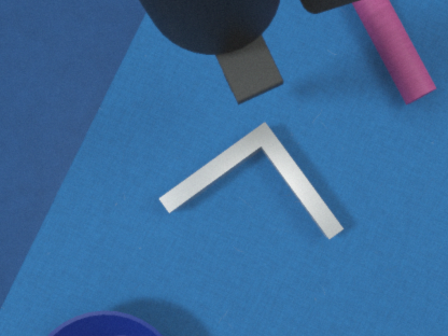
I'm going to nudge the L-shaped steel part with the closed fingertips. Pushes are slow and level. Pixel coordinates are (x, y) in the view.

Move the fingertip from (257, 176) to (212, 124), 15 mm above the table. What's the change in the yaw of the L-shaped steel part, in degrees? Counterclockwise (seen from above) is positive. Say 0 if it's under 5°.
0
